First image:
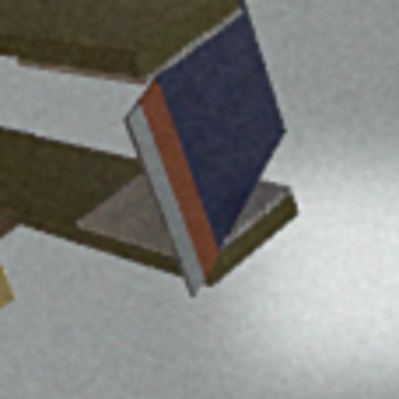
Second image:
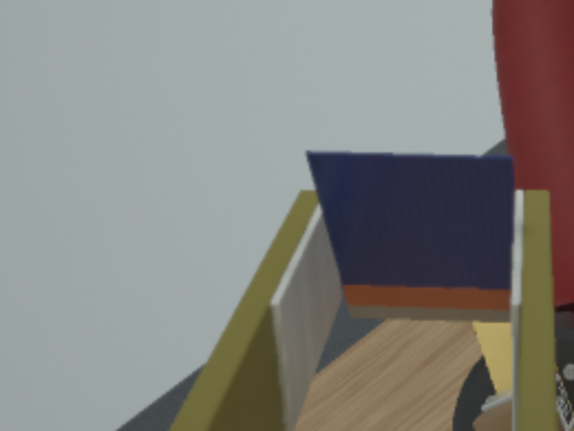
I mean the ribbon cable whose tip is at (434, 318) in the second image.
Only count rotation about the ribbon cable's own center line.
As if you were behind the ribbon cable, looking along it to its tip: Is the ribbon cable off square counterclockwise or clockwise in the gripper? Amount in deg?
clockwise, 2 degrees
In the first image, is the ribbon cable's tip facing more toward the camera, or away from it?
toward
